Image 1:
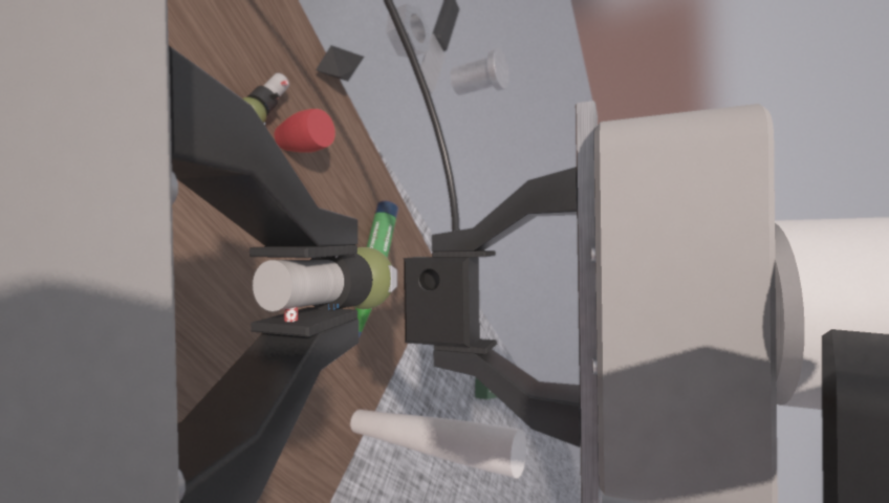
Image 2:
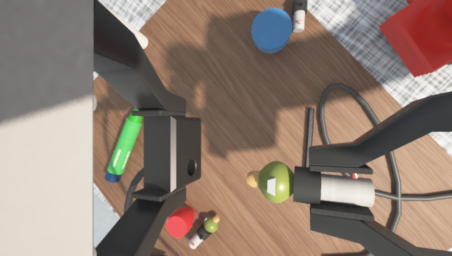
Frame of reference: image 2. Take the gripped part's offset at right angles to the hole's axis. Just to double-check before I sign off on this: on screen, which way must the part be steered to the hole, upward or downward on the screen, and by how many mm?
Upward, 2.5 mm
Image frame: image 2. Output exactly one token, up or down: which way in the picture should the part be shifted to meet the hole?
up
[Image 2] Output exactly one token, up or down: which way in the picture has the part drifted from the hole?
down
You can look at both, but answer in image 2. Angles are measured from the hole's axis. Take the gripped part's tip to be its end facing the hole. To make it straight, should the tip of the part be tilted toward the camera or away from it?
The tip should be tilted 3° away from the camera.
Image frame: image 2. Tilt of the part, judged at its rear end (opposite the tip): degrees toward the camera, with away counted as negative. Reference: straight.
-3°
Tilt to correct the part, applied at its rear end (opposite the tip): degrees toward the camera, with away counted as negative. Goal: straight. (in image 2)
3°
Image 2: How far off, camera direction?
4.0 mm too far from the camera.
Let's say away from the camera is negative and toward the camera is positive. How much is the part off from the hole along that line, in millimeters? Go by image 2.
-4.0 mm
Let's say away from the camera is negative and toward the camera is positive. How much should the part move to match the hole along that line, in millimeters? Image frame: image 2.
+4.0 mm
